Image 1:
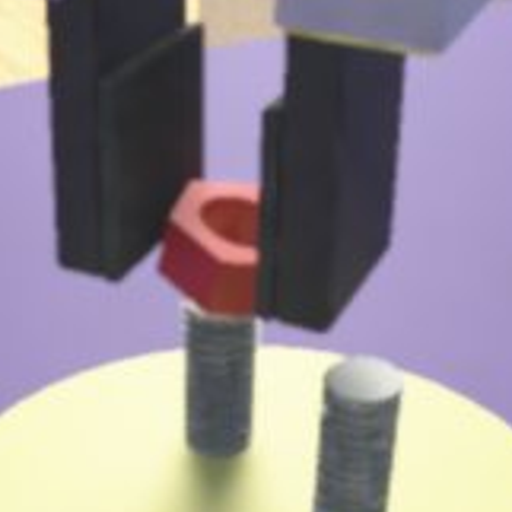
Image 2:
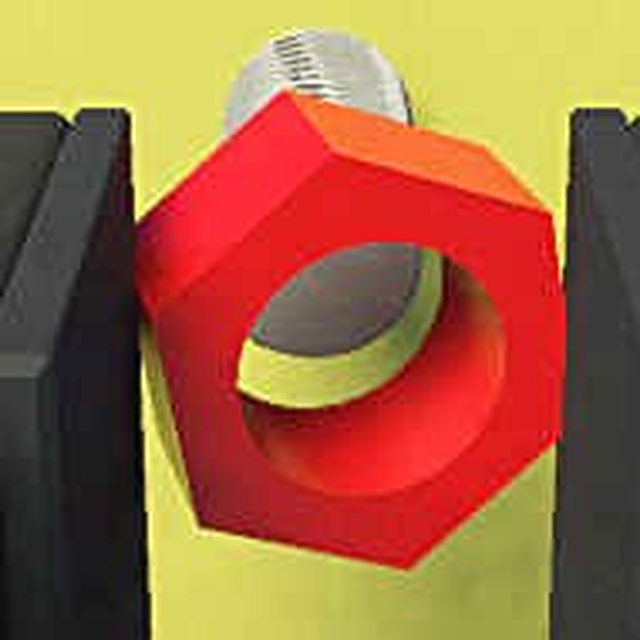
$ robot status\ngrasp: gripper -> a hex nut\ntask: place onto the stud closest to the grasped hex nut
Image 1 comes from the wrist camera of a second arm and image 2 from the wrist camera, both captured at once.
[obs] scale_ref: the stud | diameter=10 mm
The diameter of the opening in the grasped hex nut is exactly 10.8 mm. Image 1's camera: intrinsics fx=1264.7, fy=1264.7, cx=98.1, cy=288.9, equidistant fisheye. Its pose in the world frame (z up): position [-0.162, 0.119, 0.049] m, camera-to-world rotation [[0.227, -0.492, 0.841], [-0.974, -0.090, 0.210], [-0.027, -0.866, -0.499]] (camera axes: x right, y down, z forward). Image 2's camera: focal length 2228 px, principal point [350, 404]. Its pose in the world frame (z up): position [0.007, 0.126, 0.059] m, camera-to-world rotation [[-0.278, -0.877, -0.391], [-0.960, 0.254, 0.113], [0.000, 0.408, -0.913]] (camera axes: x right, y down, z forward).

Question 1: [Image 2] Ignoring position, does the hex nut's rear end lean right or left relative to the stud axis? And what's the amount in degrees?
right, 15°

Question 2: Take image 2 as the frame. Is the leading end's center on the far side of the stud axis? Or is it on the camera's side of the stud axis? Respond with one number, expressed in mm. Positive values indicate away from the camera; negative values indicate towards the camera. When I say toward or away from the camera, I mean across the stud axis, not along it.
0.0
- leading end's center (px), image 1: [225, 275]
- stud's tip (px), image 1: [222, 300]
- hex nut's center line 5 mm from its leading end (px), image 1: [235, 244]
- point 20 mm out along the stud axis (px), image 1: [225, 156]
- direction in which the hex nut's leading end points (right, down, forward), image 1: [-0.19, 0.77, 0.62]
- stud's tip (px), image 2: [312, 260]
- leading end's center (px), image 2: [319, 290]
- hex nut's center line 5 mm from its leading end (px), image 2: [350, 337]
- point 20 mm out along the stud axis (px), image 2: [304, 455]
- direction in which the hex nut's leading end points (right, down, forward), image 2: [-0.26, -0.42, 0.87]
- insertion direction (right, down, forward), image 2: [0.00, -0.41, 0.91]
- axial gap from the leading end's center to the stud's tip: 3.8 mm
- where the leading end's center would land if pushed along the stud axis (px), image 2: [320, 259]
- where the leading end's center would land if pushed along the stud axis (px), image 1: [224, 301]

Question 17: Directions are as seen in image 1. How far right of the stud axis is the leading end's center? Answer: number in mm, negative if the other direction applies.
+0.3

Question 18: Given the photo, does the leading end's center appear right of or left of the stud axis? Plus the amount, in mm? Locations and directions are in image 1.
right, 0.3 mm

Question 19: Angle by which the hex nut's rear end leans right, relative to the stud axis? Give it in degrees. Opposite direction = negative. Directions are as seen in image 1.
+13
